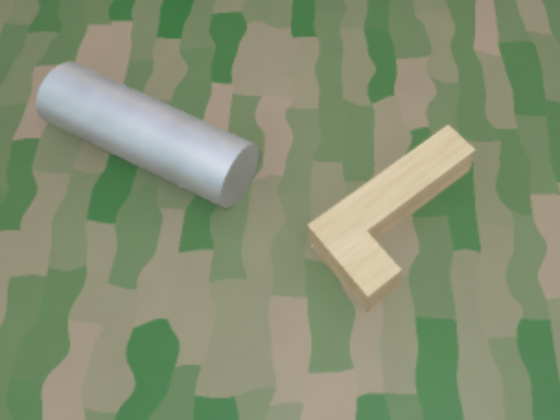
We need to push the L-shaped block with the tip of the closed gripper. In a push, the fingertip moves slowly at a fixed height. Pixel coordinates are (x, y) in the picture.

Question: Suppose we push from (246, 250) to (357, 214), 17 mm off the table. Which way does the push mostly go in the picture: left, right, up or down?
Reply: right

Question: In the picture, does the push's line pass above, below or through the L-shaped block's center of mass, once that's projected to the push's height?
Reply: Through it

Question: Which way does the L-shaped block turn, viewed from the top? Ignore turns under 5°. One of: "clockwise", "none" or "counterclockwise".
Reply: none
